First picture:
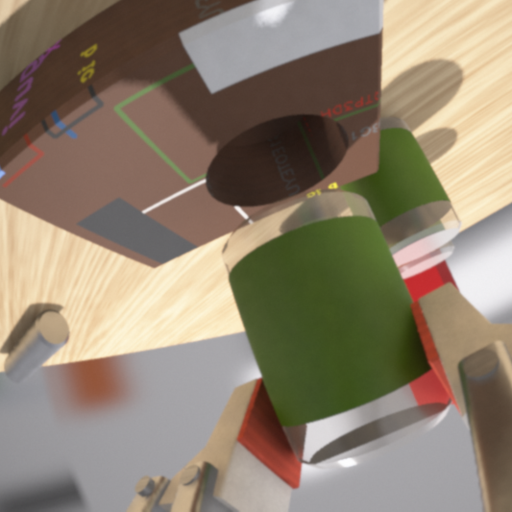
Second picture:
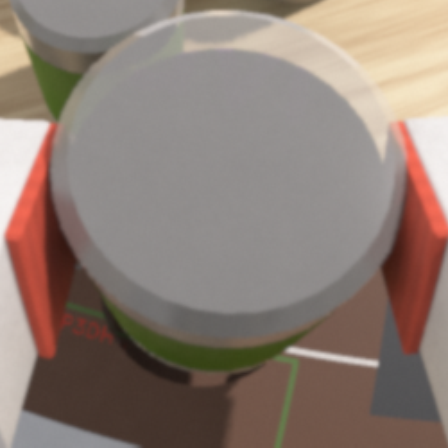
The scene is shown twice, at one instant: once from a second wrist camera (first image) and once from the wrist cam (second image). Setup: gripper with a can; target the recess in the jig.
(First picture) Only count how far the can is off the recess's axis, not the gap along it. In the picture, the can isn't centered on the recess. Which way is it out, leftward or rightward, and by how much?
Leftward, 1.9 mm
